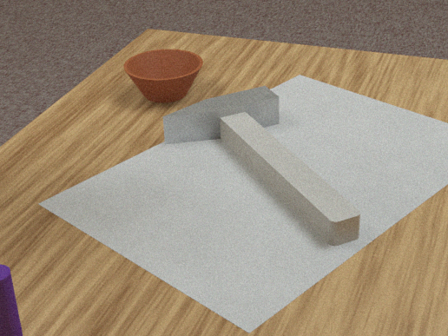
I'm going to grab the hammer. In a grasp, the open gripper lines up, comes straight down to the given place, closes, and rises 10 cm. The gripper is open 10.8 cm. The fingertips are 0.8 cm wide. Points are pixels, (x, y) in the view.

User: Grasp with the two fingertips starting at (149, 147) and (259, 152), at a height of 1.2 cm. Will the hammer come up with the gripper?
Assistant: No.
